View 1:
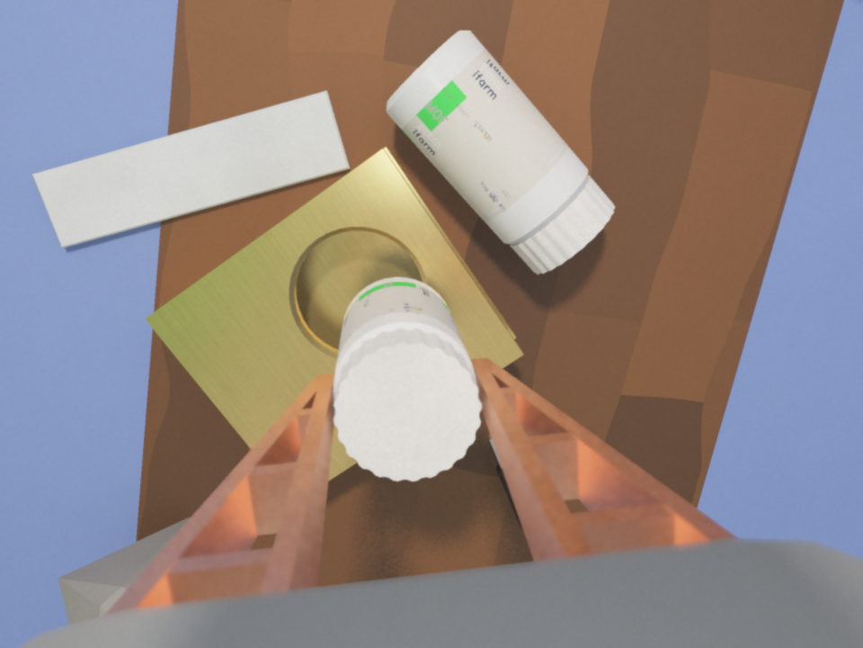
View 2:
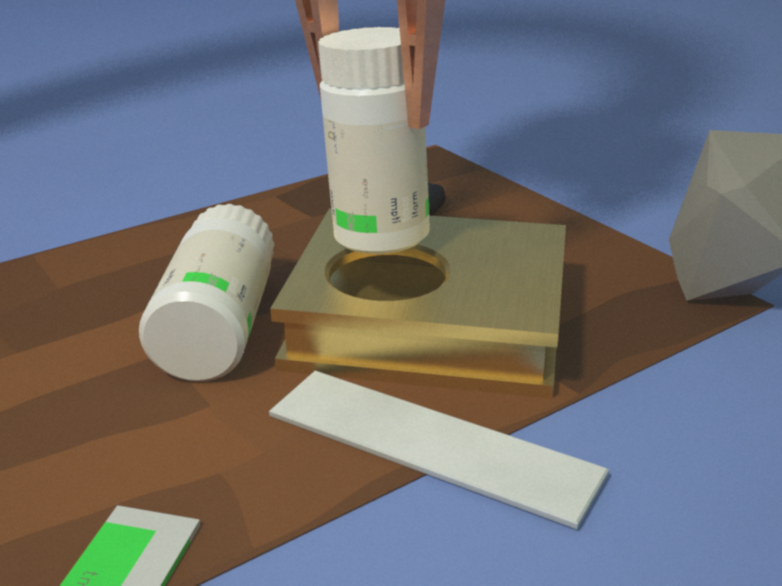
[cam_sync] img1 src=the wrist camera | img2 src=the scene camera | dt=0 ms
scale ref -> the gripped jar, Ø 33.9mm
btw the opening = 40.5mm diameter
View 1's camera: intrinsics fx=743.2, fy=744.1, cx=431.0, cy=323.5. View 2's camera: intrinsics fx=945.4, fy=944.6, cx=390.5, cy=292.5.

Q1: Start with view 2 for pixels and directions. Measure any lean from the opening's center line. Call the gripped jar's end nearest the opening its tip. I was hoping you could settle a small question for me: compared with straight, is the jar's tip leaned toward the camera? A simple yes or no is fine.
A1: Yes
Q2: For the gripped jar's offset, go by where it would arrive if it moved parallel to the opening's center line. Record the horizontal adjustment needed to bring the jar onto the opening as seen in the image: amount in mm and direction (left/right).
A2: 1.6 mm right
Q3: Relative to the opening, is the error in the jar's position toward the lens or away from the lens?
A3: Away from the lens
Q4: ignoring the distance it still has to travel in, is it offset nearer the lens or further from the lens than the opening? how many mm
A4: further from the lens, 15.4 mm
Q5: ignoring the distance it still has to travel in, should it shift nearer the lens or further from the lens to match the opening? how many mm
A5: nearer the lens, 15.4 mm
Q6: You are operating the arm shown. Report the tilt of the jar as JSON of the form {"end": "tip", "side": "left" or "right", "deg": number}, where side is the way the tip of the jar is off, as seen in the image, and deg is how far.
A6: {"end": "tip", "side": "right", "deg": 3}
